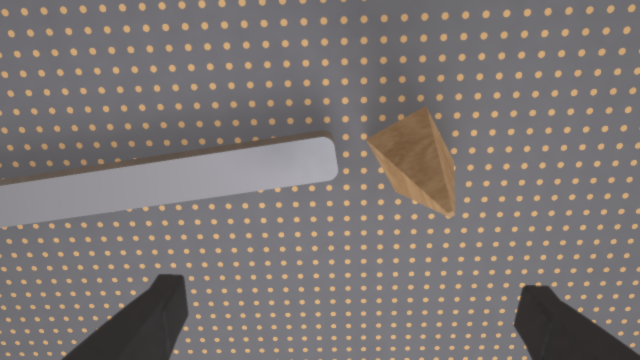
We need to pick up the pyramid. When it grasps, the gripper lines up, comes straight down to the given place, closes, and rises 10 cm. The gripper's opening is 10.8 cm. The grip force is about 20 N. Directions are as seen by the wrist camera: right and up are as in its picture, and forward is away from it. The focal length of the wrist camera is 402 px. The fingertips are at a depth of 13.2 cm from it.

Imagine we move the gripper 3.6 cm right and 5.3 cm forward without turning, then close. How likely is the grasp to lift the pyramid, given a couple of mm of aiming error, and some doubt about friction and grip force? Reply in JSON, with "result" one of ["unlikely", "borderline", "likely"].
{"result": "unlikely"}
